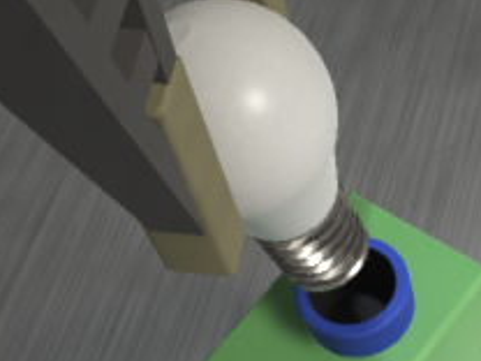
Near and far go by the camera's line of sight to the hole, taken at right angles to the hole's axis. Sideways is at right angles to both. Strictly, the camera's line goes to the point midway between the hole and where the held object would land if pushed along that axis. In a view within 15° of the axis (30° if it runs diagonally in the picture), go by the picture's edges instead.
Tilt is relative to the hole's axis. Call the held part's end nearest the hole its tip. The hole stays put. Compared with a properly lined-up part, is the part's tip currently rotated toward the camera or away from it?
The tip is rotated 4° toward the camera.
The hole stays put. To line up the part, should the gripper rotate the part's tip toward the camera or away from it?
Rotate the tip 4° away from the camera.
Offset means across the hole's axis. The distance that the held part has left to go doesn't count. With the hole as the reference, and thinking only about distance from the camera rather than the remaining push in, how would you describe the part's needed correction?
Closer to the camera
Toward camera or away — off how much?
1 mm away from the camera.
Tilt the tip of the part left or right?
Left
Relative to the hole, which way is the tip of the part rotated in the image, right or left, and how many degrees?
Right, 8 degrees
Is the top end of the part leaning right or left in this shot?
Left.
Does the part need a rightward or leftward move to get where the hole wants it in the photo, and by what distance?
Rightward, 2 mm
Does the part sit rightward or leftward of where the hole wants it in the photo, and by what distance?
Leftward, 2 mm
